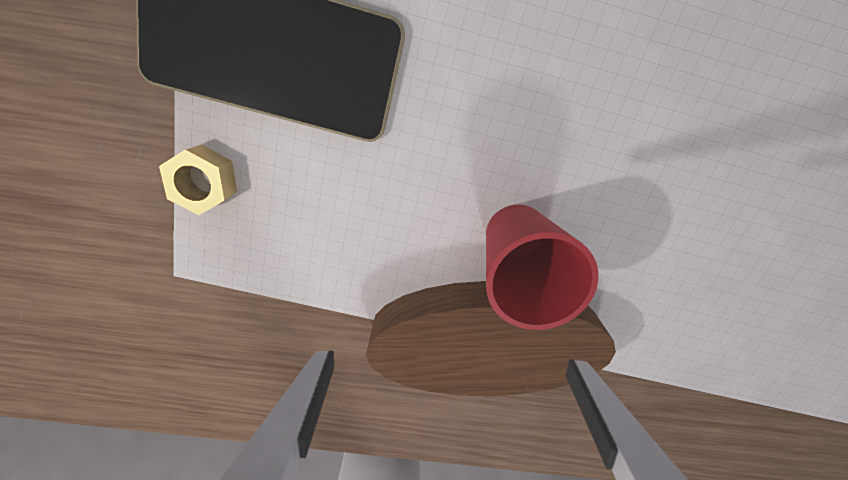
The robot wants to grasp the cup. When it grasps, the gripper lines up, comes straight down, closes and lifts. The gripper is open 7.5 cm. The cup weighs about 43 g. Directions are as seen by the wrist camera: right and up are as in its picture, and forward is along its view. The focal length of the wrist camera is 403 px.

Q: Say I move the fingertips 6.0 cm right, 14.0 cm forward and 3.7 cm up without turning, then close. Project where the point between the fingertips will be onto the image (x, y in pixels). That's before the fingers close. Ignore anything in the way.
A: (526, 243)

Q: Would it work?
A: Yes

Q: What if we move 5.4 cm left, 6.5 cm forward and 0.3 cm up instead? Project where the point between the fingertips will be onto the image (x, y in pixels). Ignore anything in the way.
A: (330, 314)

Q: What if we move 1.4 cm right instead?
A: (494, 362)

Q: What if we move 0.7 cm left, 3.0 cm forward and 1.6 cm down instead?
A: (429, 380)

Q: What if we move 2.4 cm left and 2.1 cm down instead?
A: (377, 428)
